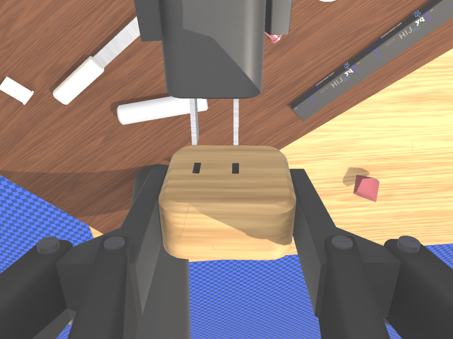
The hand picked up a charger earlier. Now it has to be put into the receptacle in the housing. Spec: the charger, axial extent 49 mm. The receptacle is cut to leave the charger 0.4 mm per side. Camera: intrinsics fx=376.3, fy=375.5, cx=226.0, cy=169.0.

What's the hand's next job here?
It's lined up and straight, so slide it straight in.

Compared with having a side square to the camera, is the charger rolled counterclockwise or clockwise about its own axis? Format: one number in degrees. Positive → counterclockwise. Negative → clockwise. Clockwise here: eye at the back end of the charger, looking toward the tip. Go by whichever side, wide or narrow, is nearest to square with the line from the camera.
-4
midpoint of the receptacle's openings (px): x=216, y=168
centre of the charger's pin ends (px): x=215, y=141
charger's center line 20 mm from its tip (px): x=214, y=79
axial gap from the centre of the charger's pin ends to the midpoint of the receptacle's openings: 10 mm
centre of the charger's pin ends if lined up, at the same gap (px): x=215, y=141
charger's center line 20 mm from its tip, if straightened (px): x=214, y=78
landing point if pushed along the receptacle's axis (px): x=216, y=168
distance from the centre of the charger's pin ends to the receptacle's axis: 0 mm
